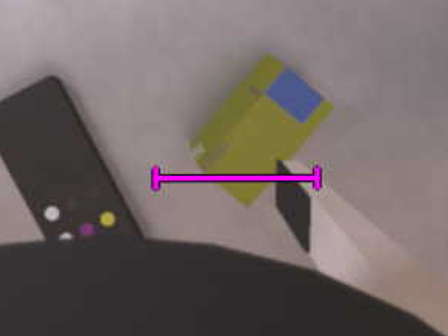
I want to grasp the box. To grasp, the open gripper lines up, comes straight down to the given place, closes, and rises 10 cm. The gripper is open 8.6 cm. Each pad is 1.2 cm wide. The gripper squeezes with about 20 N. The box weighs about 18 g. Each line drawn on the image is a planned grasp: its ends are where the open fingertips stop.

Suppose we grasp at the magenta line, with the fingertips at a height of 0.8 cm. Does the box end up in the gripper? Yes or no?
No
